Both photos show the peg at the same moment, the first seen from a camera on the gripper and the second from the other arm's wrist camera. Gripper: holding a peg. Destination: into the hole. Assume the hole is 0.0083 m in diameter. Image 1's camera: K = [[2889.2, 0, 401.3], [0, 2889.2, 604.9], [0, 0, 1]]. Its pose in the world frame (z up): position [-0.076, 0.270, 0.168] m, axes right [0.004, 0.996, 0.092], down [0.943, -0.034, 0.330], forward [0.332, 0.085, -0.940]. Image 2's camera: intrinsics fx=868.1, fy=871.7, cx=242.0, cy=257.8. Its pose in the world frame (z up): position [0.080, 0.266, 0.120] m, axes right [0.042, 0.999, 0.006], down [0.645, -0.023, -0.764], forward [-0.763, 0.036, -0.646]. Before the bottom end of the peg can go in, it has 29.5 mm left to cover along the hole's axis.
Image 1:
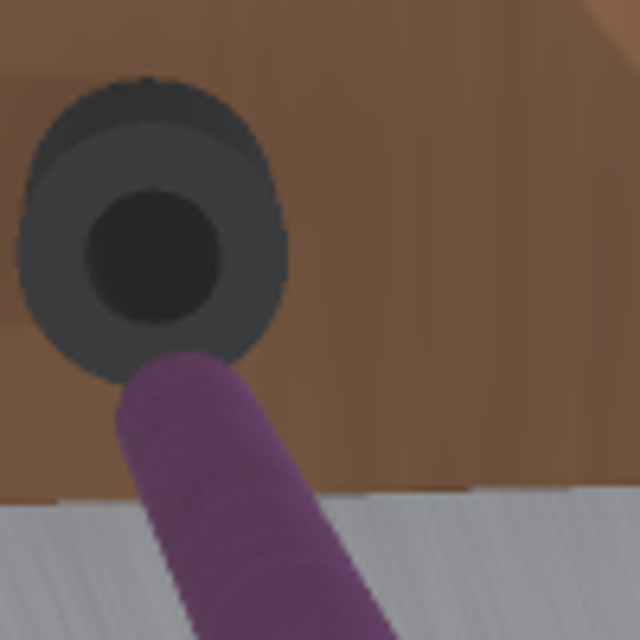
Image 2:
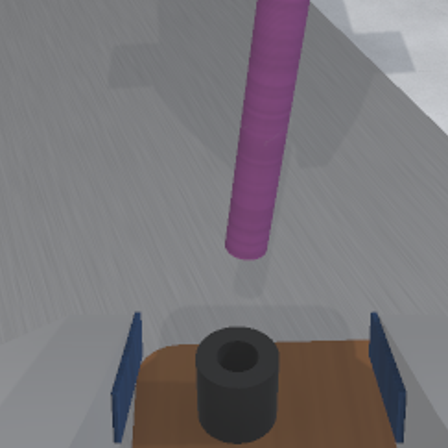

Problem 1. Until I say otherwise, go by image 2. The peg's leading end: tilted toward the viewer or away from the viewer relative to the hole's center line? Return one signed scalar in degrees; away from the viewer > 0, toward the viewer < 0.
0

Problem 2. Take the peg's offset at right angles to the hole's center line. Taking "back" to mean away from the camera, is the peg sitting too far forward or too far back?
too far forward

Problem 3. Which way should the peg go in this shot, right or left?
It should go left.

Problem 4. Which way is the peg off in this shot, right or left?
It's off to the right.
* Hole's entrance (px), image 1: (153, 257)
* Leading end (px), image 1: (186, 422)
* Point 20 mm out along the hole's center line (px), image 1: (157, 338)
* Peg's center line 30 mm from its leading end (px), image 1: (280, 612)
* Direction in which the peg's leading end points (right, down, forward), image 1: [-0.20, -0.32, 0.92]
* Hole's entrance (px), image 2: (237, 356)
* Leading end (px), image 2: (245, 246)
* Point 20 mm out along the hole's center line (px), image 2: (237, 279)
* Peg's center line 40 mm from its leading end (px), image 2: (278, 29)
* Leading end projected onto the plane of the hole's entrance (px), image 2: (244, 364)
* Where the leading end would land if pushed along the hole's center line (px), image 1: (175, 291)
